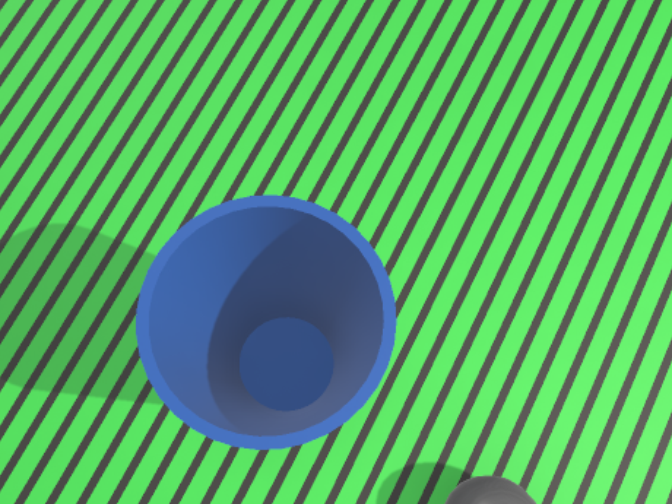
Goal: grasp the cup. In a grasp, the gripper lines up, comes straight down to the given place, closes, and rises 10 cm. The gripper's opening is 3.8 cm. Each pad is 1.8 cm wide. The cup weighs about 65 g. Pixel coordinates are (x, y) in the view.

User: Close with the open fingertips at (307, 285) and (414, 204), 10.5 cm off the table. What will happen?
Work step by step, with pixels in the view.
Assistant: Way in: clear.
Between the pads: nothing. They close 0.2 cm short of it.
Answer: The fingers miss it, and close on air.
